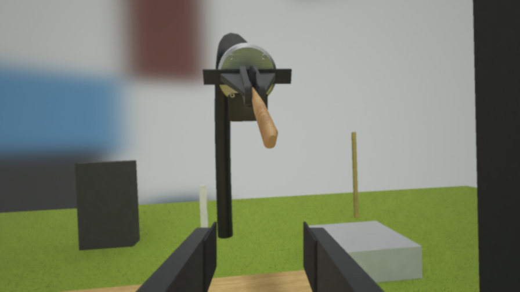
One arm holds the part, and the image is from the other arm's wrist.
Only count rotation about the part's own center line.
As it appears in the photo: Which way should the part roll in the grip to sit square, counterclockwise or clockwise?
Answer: counterclockwise
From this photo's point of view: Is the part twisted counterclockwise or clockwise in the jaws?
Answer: clockwise
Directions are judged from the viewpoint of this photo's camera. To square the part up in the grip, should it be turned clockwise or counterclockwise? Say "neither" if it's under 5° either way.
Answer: counterclockwise
